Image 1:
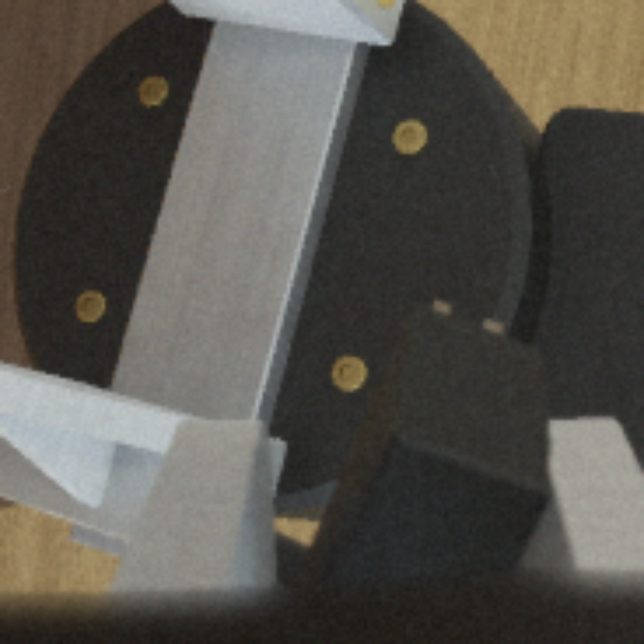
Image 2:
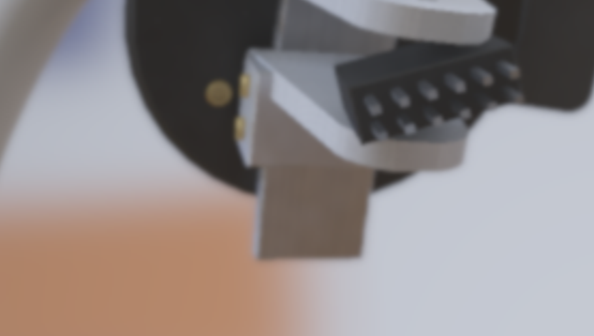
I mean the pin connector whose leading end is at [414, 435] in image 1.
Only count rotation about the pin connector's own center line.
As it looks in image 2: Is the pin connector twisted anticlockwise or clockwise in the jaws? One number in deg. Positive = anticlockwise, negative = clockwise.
+21

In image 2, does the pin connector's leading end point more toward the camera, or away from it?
Toward
